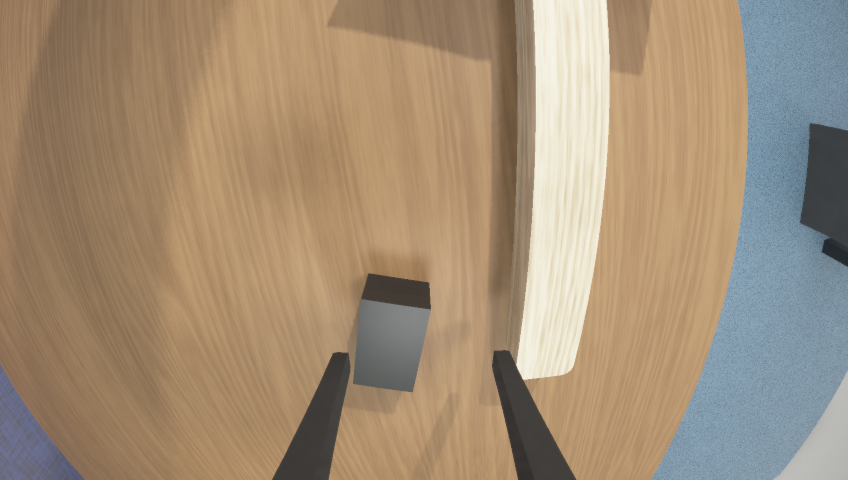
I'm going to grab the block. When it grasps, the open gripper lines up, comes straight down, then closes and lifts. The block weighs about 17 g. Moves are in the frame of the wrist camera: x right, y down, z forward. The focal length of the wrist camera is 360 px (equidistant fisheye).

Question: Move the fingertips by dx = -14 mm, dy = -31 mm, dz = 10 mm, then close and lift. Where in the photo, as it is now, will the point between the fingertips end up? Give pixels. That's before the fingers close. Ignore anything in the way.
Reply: [382, 269]

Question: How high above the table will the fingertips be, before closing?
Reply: 6 mm

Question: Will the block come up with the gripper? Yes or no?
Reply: No
